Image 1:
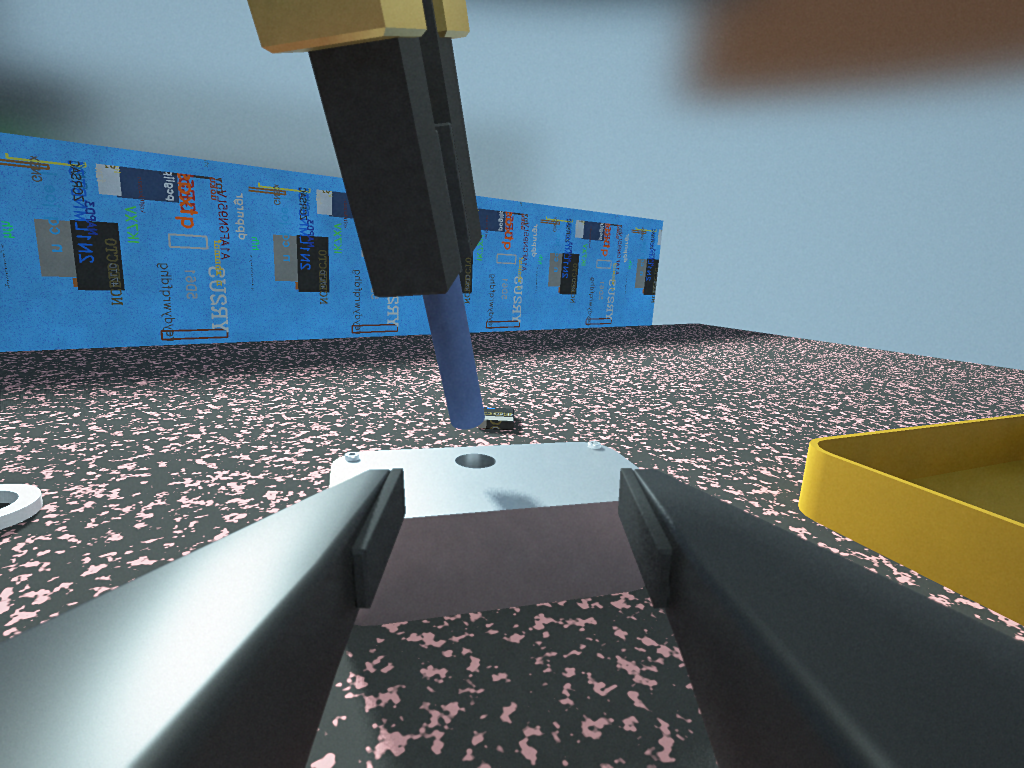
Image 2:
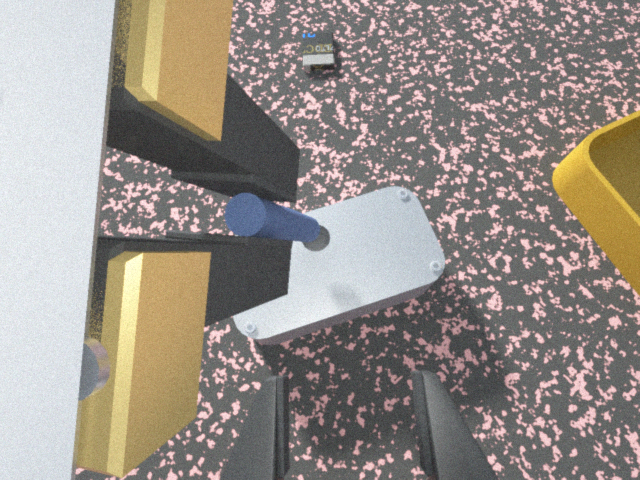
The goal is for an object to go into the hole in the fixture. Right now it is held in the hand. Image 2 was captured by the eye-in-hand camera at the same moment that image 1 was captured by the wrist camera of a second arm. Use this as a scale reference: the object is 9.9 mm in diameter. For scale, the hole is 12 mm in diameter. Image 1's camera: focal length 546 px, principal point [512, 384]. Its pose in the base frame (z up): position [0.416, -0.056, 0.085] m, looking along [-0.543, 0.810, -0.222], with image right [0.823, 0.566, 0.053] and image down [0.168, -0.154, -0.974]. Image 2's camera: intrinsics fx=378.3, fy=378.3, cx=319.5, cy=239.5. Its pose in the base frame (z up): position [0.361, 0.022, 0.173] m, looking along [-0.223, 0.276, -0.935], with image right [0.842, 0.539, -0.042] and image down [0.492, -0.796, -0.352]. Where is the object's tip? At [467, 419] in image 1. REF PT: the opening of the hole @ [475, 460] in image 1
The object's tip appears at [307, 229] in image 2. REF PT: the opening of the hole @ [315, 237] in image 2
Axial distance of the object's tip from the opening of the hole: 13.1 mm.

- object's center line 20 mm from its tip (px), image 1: [455, 358]
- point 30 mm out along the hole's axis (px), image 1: [479, 360]
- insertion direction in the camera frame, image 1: [-0.05, 0.97, 0.22]
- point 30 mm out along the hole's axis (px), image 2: [311, 206]
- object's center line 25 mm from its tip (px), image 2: [288, 225]
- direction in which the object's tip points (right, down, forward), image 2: [0.20, 0.03, 0.98]
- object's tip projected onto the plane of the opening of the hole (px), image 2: [309, 241]
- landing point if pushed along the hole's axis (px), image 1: [466, 462]

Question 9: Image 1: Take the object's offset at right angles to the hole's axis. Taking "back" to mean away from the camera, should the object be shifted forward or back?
back

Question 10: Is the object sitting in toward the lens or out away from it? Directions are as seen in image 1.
in

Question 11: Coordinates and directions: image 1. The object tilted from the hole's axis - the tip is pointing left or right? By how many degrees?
11.0° right

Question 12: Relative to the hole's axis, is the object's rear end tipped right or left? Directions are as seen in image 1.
left

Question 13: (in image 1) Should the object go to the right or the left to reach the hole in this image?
The right

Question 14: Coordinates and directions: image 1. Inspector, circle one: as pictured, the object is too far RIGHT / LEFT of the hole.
Left

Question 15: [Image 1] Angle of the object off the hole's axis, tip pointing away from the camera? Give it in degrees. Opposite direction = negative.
18.0

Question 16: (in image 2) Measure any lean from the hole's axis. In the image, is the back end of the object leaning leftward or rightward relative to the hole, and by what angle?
Leftward, 12.3°

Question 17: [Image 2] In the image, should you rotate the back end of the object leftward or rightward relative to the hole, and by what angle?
Rightward, 12.3°
